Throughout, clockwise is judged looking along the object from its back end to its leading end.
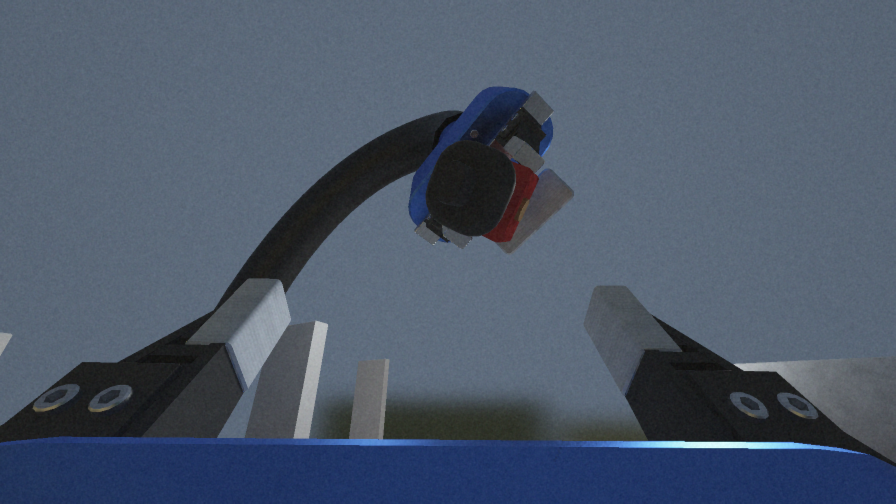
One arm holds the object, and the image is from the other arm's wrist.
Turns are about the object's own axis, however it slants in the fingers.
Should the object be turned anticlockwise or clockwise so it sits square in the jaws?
anticlockwise
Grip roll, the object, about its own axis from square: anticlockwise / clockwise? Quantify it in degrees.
20° clockwise
